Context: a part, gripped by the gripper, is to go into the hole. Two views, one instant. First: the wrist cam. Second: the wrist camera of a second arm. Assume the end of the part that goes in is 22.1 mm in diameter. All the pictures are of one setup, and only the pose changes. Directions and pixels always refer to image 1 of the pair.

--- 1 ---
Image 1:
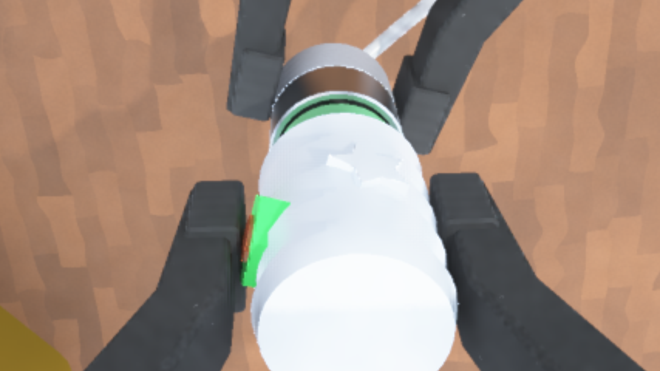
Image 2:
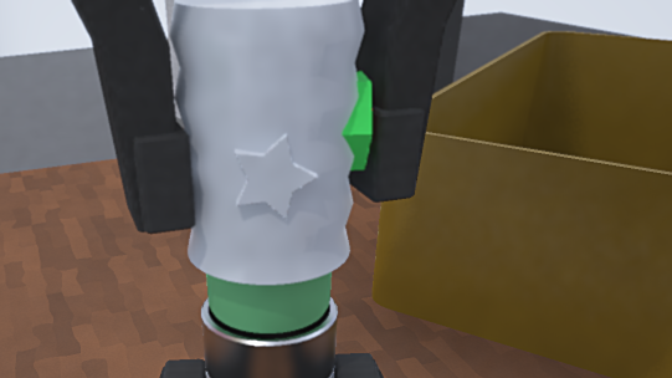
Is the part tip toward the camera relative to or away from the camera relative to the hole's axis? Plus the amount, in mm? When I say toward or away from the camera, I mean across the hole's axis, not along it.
0 mm
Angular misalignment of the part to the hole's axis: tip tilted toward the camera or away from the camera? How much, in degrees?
0.0°
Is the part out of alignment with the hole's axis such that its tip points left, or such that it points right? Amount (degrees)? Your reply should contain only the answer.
0.0°
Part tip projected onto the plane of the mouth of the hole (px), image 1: x=337, y=154

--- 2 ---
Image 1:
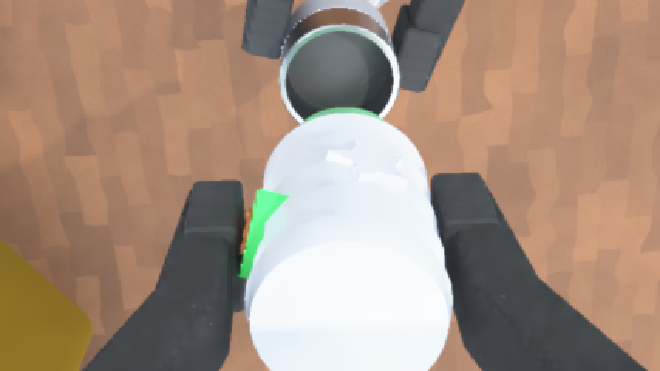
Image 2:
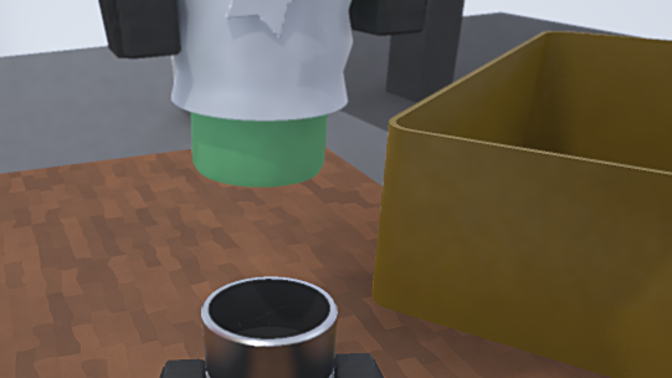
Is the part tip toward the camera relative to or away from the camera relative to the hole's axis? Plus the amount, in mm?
Away, 5 mm
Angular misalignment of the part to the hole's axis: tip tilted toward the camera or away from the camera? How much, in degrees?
Away, 1.2°
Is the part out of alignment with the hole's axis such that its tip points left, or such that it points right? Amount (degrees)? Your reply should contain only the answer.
Right, 1.6°
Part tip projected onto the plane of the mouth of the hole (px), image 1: x=339, y=107
